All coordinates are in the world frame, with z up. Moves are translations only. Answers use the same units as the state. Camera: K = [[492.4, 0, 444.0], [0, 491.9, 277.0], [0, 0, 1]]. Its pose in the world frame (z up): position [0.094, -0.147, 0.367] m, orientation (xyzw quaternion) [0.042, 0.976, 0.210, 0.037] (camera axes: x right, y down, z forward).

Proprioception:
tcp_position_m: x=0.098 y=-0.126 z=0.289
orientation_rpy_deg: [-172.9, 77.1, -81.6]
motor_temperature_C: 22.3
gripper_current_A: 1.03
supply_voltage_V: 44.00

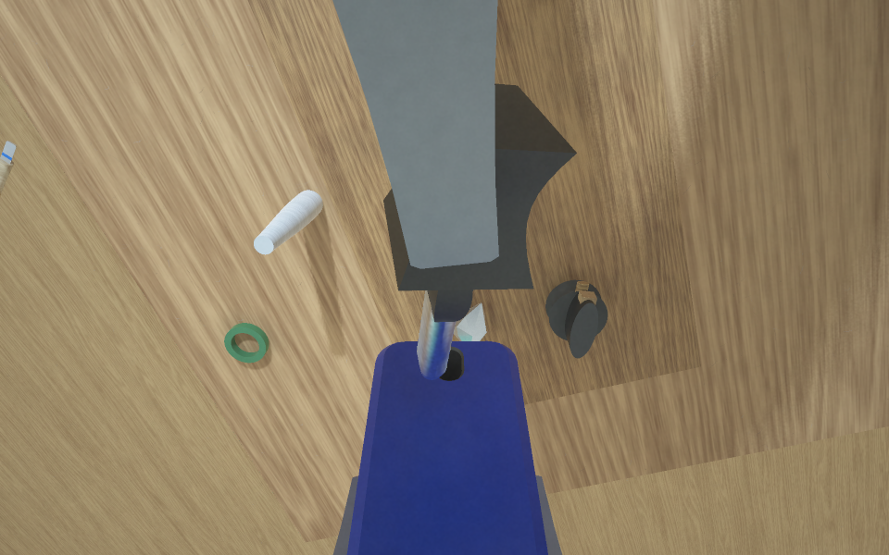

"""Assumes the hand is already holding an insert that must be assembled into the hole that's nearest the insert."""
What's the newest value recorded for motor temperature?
22.3 C
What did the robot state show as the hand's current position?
x=0.098 y=-0.126 z=0.289
